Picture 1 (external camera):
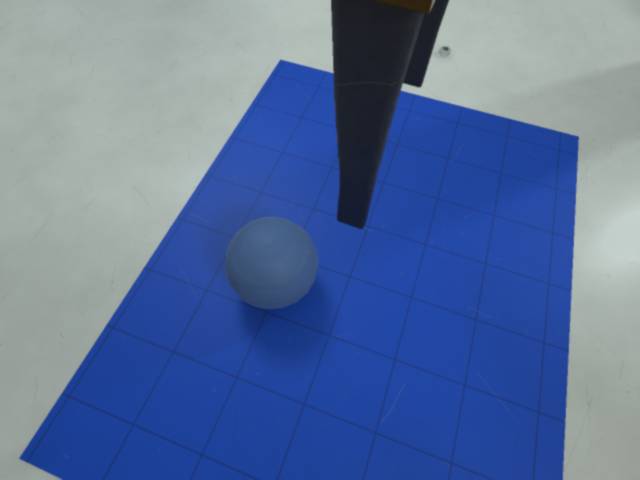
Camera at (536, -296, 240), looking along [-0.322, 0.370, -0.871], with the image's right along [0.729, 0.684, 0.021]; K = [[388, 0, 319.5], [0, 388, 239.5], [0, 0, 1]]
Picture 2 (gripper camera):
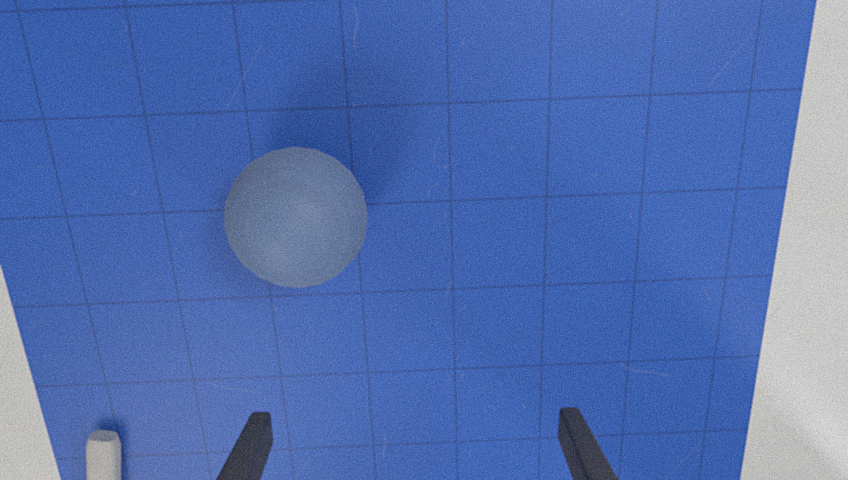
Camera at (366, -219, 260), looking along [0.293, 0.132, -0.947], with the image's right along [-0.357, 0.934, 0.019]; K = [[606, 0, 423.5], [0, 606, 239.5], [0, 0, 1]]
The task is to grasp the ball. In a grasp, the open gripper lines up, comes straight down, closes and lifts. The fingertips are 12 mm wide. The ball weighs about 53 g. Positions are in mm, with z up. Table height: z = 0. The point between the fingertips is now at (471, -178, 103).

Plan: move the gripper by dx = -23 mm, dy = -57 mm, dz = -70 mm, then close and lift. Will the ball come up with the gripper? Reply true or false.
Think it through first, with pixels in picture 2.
Open fingertips: (186, 229) and (410, 226)
Their height above the table: 34 mm
Way in: clear.
The fingers overlap it by 22 mm from their tips.
Width at the pads: 53 mm
Once gripped, the pads press on it about 10° from head-on.
Weight: about 53 g
Center of mass: (297, 217), 2 mm horizontally from the middle of where it's gripped
The pads can hold that.
Answer: true

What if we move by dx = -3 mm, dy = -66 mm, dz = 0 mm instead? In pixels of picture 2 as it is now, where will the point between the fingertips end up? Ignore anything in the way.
(205, 350)

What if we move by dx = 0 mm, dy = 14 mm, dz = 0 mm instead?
(458, 439)

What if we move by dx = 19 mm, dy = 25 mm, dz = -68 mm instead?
(453, 380)

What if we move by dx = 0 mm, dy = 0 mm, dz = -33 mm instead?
(415, 369)
